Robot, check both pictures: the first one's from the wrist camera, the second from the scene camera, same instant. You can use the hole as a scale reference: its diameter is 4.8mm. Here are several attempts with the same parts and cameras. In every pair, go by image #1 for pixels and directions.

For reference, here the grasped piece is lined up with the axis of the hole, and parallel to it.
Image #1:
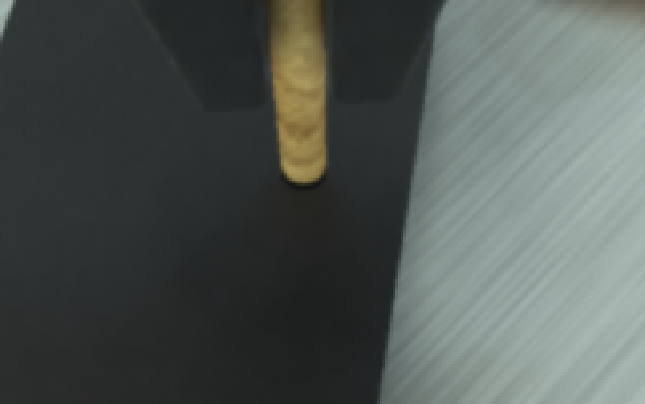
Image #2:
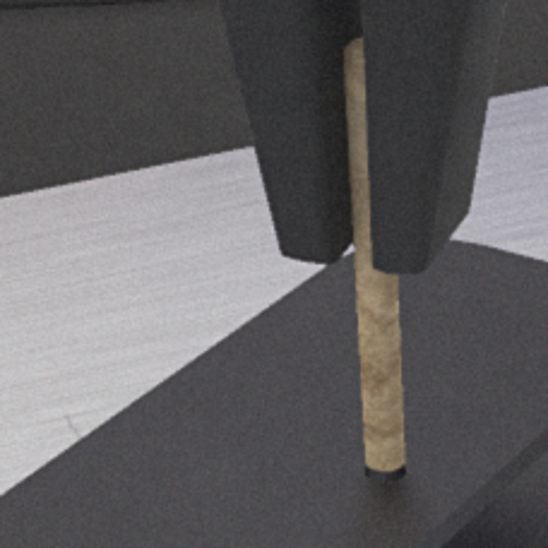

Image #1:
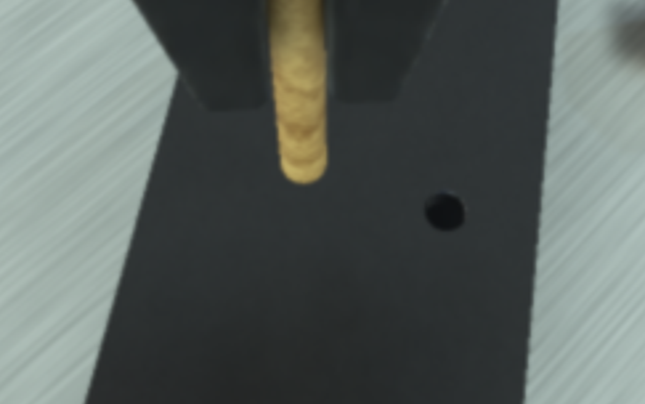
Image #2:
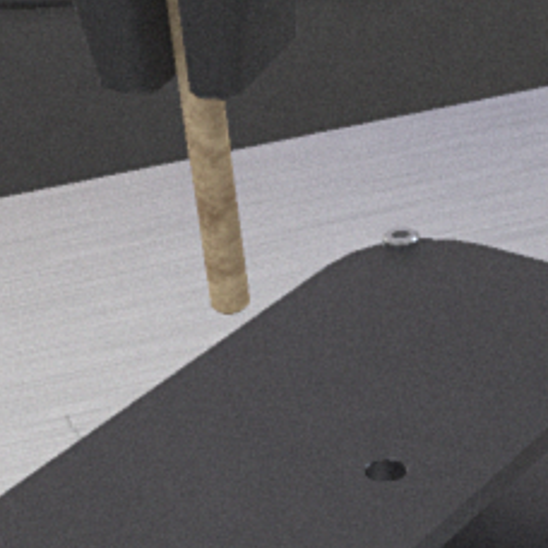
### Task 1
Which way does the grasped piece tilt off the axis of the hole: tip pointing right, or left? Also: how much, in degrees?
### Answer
1° right

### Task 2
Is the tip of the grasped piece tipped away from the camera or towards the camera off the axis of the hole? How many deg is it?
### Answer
2° away

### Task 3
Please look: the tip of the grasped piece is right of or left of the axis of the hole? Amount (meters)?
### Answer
0.0164 m left
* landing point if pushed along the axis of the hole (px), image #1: (303, 237)
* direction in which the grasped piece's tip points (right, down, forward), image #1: [0.00, 0.53, 0.85]
